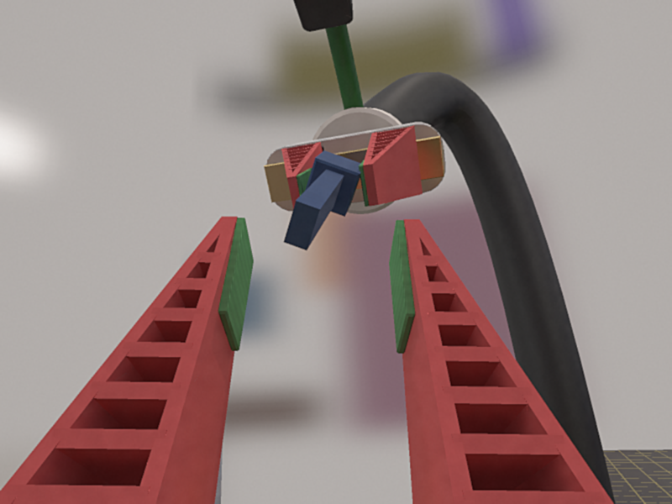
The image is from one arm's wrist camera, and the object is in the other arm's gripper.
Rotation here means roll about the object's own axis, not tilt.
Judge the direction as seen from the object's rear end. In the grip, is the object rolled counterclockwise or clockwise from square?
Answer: Counterclockwise

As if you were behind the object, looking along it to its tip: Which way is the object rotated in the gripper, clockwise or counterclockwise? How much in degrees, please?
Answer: Counterclockwise, 28.5°

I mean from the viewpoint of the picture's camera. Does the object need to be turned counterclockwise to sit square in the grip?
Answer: Yes

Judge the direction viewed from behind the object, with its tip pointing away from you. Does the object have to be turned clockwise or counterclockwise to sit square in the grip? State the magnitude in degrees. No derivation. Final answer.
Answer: Clockwise, 28.5°
